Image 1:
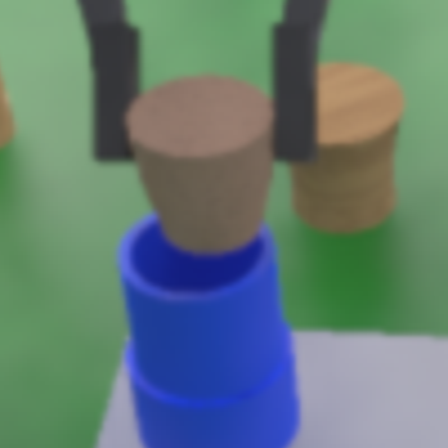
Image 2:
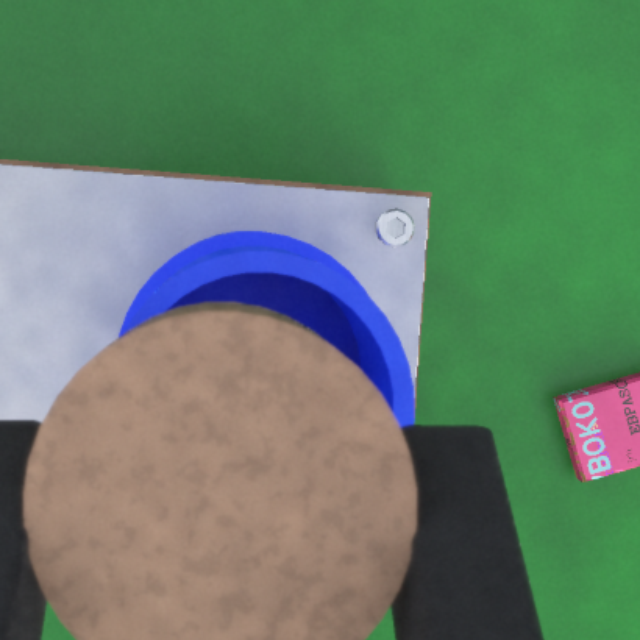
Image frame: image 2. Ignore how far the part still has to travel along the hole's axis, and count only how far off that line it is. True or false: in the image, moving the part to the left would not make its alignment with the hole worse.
False

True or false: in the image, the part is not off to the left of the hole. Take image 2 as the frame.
False

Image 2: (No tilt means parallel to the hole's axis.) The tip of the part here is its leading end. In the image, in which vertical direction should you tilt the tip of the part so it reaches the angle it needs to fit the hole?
Down

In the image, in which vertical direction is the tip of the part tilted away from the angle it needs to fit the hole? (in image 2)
Up

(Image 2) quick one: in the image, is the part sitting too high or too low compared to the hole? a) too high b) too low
b

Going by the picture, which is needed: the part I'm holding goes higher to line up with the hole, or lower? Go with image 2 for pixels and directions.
higher
